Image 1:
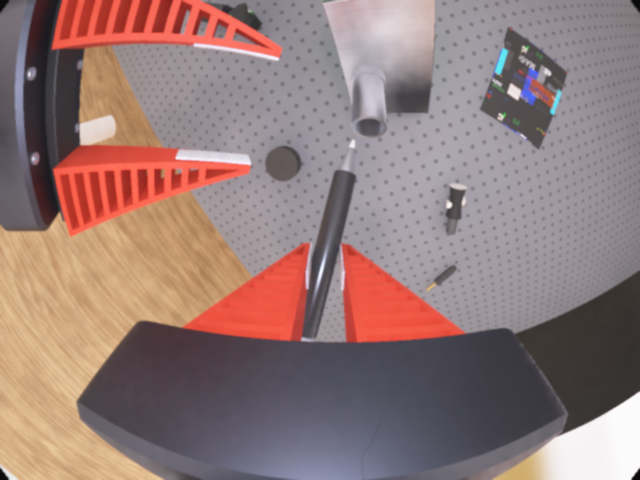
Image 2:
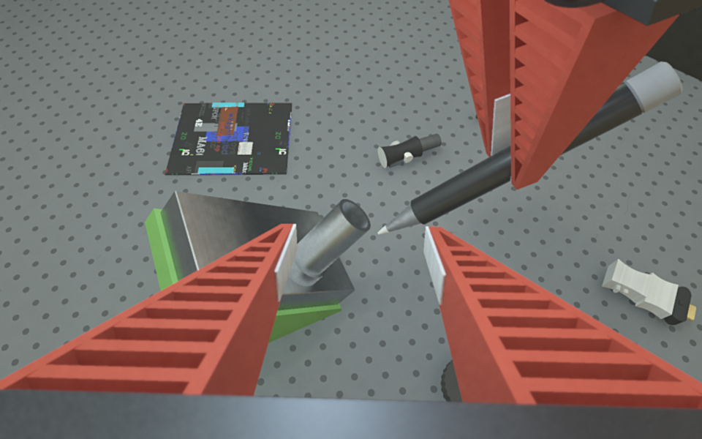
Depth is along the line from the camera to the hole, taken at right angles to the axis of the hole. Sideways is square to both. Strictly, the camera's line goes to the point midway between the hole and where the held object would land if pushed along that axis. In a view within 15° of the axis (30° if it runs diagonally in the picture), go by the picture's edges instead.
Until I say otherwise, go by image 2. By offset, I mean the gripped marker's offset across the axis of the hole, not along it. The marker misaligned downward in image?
Yes
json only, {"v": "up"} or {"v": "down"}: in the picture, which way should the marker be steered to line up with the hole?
{"v": "up"}
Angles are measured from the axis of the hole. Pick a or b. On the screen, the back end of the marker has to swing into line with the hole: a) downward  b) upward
b
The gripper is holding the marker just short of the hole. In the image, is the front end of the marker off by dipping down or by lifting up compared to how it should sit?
up
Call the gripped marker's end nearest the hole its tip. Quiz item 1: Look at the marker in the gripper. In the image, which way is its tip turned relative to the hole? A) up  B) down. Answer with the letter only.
A
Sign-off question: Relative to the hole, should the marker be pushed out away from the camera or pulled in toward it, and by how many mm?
In toward the camera, 5.1 mm
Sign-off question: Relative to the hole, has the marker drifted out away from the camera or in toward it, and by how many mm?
Out away from the camera, 5.1 mm
